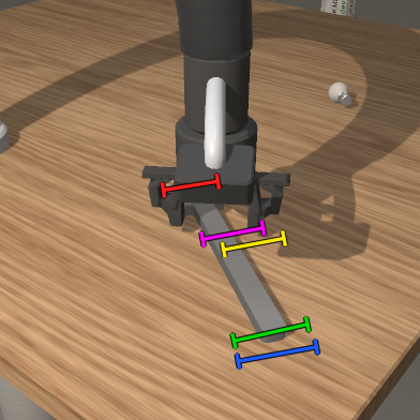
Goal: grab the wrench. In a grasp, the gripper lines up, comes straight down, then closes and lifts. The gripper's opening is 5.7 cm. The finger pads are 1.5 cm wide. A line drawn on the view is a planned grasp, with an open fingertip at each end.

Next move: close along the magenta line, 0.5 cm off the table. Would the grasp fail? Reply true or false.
false
